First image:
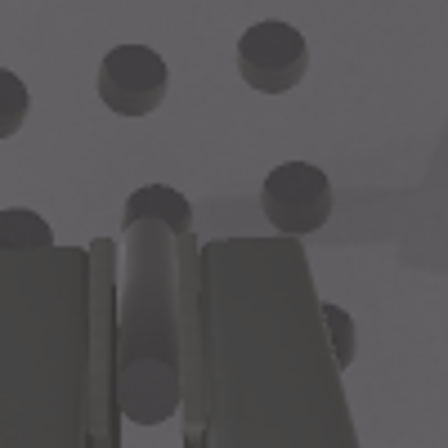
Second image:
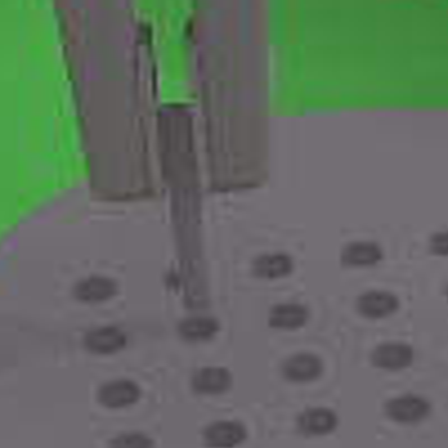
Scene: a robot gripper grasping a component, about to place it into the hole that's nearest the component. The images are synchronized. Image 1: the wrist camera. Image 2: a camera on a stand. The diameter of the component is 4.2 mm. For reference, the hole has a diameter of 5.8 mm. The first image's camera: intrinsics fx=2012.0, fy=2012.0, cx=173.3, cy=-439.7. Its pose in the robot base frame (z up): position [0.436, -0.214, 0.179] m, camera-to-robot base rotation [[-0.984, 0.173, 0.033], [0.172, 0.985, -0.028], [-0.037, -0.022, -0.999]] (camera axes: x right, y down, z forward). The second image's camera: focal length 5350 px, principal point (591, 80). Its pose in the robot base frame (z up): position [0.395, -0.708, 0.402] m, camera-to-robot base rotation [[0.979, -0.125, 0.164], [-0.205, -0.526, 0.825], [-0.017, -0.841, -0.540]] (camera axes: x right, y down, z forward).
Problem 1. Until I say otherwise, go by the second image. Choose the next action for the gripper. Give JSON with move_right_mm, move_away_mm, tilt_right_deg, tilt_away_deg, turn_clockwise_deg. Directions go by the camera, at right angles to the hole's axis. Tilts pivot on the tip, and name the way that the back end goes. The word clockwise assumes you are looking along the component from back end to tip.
{"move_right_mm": -0.5, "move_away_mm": -0.8, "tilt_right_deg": 3, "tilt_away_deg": -1, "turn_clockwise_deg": 0}
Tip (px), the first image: (149, 243)
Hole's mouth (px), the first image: (156, 221)
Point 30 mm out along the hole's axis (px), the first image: (135, 362)
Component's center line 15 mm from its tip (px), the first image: (148, 315)
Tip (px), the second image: (199, 303)
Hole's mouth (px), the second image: (196, 328)
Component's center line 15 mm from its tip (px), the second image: (186, 202)
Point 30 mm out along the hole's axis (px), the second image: (182, 126)
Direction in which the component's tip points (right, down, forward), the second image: [0.07, 0.85, 0.53]
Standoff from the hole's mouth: 3.1 mm
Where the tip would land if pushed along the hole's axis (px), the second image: (200, 324)
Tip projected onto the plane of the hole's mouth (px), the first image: (151, 231)
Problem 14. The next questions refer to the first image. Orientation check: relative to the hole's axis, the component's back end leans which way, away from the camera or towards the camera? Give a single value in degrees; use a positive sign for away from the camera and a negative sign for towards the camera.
0.6
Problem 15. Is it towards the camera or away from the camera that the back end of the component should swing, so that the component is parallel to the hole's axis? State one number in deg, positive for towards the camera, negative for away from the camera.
0.6
